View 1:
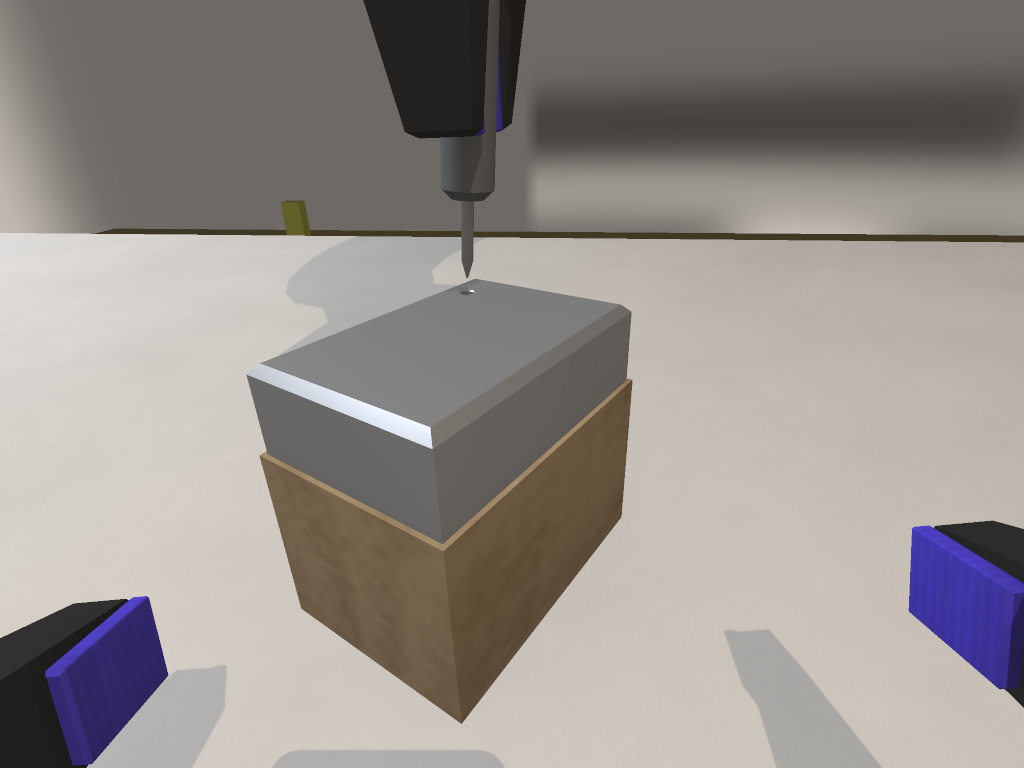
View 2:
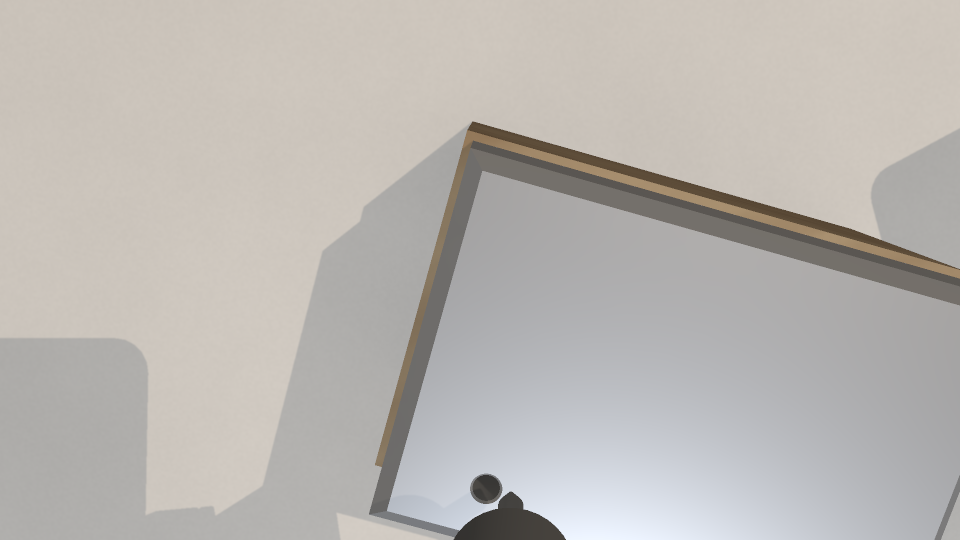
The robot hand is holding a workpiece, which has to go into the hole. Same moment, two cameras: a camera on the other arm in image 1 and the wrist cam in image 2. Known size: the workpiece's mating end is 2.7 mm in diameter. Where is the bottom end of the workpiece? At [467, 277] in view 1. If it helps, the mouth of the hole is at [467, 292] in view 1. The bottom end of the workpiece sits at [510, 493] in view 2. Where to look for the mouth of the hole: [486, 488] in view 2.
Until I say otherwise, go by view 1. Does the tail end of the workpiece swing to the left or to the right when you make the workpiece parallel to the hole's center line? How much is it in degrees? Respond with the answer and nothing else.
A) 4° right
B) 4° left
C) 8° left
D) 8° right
B
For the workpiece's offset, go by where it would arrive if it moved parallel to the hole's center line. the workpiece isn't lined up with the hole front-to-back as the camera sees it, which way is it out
forward, toward the camera
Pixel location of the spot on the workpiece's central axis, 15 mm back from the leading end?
[467, 209]
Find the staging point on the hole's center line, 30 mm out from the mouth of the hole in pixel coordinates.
[458, 153]
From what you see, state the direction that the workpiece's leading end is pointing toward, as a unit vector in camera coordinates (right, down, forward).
[-0.04, 0.90, 0.44]
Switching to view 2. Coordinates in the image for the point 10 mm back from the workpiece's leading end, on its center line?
[510, 529]
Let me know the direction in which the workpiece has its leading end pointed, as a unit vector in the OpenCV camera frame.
[0.04, -0.11, 0.99]
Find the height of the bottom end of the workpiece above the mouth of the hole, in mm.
4
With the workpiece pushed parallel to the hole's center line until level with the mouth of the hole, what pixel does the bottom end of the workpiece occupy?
[510, 477]
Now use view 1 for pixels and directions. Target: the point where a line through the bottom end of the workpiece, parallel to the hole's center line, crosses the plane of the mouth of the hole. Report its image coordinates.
[468, 296]
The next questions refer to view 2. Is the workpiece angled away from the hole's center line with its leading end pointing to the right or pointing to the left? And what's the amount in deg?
1° right
